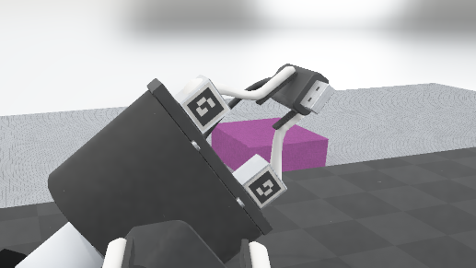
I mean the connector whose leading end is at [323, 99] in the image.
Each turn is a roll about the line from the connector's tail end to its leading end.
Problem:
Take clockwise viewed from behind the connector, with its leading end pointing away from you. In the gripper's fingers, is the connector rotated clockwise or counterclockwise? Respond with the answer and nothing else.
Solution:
Clockwise

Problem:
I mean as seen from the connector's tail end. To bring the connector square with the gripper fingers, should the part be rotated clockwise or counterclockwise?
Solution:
Counterclockwise
